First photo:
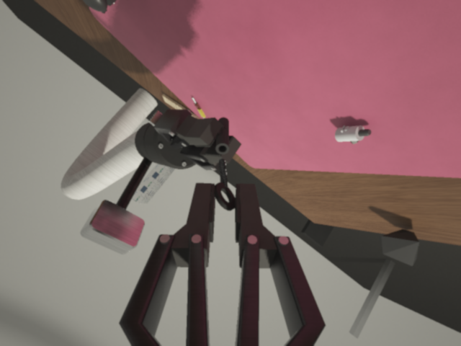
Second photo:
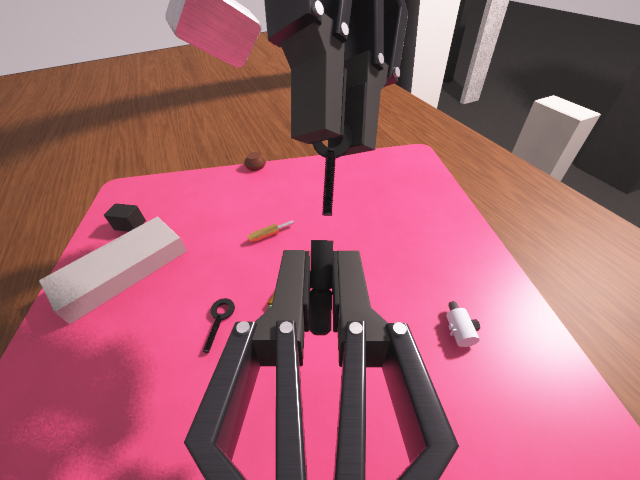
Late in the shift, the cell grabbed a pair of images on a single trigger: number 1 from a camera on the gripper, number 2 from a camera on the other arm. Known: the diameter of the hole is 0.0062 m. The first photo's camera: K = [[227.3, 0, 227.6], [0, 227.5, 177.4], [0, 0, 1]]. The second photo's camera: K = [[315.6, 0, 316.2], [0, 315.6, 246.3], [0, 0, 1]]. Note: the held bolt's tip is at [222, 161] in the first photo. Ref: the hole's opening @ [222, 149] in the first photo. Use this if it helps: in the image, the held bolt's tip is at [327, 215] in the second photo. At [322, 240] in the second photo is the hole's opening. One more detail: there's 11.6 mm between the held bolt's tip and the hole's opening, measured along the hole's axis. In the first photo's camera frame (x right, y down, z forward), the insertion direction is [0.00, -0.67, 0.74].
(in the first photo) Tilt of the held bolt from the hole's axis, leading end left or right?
left
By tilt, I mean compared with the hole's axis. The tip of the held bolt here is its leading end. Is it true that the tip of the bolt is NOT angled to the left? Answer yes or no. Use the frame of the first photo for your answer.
no
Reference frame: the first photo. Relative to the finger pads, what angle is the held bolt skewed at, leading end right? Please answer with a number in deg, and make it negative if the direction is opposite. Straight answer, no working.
-4
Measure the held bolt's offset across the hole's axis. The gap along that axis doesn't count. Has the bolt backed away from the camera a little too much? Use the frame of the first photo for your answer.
Yes
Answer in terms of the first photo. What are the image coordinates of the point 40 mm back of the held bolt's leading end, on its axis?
[225, 200]
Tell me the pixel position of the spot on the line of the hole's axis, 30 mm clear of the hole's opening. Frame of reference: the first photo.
[221, 174]
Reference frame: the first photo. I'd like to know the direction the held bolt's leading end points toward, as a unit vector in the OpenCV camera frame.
[-0.07, -0.66, 0.75]
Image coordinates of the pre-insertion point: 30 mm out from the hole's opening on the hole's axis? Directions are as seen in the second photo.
[323, 176]
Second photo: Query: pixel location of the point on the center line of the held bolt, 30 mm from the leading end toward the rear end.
[331, 151]
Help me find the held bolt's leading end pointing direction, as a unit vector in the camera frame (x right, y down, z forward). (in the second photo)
[-0.06, 1.00, -0.06]
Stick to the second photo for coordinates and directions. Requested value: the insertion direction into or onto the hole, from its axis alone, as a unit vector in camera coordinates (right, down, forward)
[-0.02, 1.00, 0.00]
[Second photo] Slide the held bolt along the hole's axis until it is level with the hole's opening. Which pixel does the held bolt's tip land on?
[326, 240]
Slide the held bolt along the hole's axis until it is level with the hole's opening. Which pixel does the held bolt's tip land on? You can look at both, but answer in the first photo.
[222, 151]
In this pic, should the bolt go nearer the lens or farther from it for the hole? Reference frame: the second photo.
Farther
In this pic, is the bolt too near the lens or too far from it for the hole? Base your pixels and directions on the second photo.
Too near
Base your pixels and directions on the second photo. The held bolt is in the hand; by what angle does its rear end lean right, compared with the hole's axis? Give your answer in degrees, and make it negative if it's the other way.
+2
